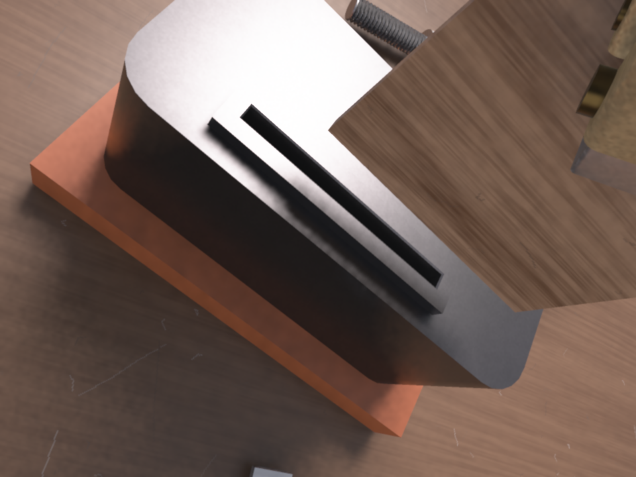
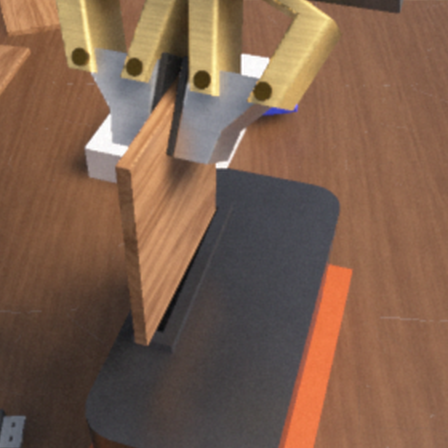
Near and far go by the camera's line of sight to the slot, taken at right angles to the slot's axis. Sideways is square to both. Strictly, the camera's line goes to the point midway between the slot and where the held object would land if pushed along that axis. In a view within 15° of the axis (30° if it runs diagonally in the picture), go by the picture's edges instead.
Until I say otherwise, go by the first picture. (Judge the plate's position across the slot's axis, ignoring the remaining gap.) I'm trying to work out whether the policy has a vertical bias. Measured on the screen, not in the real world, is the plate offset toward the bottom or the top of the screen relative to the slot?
Bottom
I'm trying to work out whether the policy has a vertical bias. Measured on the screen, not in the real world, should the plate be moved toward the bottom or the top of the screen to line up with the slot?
Top
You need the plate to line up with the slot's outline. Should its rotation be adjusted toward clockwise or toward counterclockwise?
It should be adjusted toward counterclockwise.
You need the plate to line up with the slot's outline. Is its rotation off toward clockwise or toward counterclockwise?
It's off toward clockwise.
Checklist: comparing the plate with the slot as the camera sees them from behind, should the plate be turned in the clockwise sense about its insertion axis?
No
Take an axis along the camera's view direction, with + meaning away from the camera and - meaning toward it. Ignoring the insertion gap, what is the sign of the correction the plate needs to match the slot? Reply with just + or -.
-
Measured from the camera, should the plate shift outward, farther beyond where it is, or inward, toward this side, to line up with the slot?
Inward
